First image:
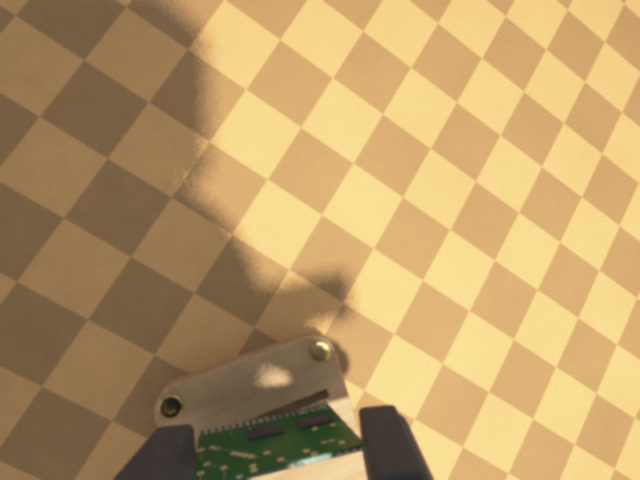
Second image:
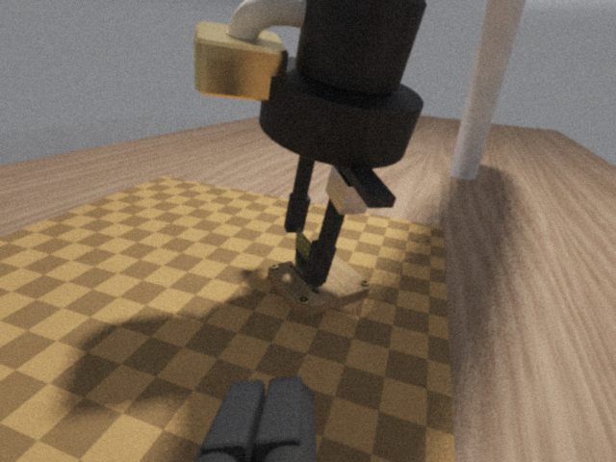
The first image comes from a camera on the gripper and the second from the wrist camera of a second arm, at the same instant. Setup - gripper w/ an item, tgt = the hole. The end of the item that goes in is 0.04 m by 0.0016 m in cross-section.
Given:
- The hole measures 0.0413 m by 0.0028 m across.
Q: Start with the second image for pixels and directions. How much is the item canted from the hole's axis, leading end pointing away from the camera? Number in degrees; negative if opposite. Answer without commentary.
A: -2
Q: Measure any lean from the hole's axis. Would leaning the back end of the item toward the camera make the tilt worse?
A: No
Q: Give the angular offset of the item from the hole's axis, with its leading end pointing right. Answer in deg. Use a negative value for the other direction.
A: +2
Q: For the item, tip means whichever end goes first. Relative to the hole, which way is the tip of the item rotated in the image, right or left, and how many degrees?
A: Right, 2 degrees
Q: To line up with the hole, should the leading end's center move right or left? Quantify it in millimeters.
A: 0.0 mm
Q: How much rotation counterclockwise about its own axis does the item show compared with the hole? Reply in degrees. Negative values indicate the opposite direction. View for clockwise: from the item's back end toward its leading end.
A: -11
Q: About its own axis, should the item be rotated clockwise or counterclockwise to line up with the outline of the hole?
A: Counterclockwise
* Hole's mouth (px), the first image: (266, 417)
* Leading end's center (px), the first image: (266, 419)
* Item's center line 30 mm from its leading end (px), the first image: (283, 462)
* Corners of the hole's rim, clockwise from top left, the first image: (198, 440), (326, 389), (329, 397), (200, 449)
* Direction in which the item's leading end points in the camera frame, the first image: [-0.27, 0.07, 0.96]
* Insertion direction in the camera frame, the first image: [-0.23, 0.06, 0.97]
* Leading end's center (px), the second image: (303, 277)
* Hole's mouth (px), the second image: (303, 278)
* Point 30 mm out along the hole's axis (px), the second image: (306, 242)
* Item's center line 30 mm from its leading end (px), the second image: (305, 240)
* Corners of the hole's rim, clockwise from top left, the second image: (289, 265), (292, 264), (320, 293), (316, 294)
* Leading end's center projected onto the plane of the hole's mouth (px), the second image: (303, 278)
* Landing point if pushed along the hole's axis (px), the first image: (266, 418)
